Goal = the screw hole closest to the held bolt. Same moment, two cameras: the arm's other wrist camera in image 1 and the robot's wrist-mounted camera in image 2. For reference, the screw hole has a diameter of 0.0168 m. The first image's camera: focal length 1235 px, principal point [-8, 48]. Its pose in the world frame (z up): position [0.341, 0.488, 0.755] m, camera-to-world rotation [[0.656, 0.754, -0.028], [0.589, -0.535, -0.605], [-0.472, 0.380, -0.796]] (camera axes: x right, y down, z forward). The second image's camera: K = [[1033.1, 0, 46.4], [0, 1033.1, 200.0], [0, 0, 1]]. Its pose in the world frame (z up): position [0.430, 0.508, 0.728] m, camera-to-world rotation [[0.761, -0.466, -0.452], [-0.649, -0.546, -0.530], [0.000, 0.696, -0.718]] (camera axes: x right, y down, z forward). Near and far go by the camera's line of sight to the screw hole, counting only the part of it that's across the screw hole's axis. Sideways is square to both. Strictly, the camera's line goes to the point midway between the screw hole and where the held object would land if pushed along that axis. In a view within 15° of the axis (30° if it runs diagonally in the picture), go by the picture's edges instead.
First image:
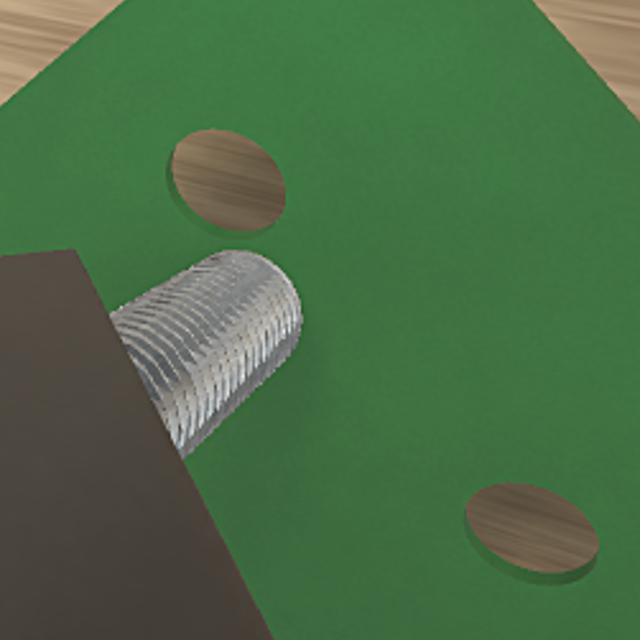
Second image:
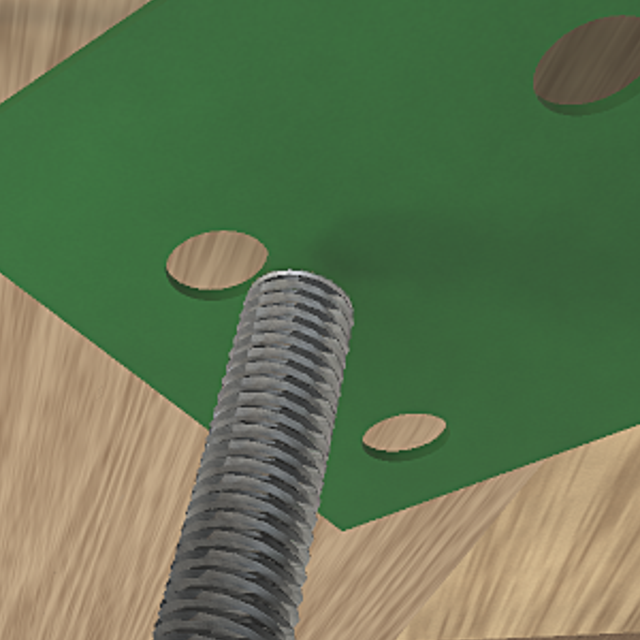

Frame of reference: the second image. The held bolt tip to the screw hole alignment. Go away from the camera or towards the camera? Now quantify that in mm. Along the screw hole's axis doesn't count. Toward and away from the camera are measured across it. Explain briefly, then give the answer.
The second image: tip at [300, 303], screw hole at [217, 266]
The first image: tip at [243, 309], screw hole at [224, 185]
Let g be the gap along the axis, d the offset away from the second image's camera, and s the offset to the right in the second image
s ≈ 11.3 mm
In the second image it looks 7.0 mm out along the axis: 0.75 g + 0.66 d - 0.03 s = 7.0
In the first image it looks 10.6 mm across the axis (right is positive): -0.69 d + 0.73 s = 10.6
Solving: g = 12.8 mm, d = -3.4 mm
So: 3.4 mm away
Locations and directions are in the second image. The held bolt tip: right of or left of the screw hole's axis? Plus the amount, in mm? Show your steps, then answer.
Tip at [300, 303], screw hole at [217, 266]
Gap along the axis ≈ 12.9 mm
Pushed straight in, it lands at [285, 240]
Its miss has a component of 72.1 px right
Scale that way ≈ 6.39 px/mm
Offset = 72.1 / 6.39 = 11.3 mm
So: 11.3 mm right
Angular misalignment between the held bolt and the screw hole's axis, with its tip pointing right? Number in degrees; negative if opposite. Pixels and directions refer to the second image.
19
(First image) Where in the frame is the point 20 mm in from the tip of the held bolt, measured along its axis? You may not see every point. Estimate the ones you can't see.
[188, 351]
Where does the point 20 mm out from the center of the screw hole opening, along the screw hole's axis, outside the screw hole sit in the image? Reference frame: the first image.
[171, 262]
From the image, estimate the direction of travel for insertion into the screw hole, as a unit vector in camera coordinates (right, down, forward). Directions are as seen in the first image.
[0.47, -0.38, 0.80]
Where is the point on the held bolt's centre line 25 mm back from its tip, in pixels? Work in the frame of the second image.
[268, 441]
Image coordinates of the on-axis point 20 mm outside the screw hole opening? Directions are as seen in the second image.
[233, 367]
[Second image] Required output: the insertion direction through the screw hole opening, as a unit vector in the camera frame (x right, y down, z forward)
[0.00, -0.70, 0.72]
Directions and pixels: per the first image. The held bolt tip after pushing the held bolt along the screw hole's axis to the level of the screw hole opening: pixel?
[272, 257]
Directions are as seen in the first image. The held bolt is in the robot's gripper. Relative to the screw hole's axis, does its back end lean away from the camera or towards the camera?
towards
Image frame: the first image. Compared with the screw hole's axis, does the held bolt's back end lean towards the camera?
yes
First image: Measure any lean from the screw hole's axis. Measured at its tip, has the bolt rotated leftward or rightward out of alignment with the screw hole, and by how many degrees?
Rightward, 9°
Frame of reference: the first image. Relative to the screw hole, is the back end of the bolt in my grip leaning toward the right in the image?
No
